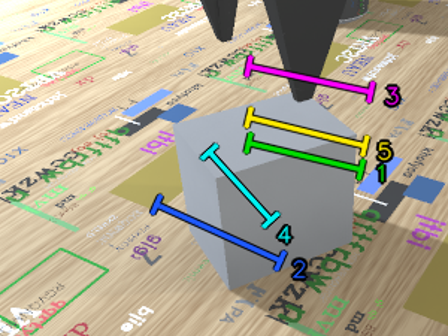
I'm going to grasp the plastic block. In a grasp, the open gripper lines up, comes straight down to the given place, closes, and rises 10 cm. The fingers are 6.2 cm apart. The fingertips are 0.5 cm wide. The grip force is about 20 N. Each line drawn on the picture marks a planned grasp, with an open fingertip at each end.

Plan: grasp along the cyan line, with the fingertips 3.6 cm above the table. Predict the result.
It's held firmly, and lifts cleanly.
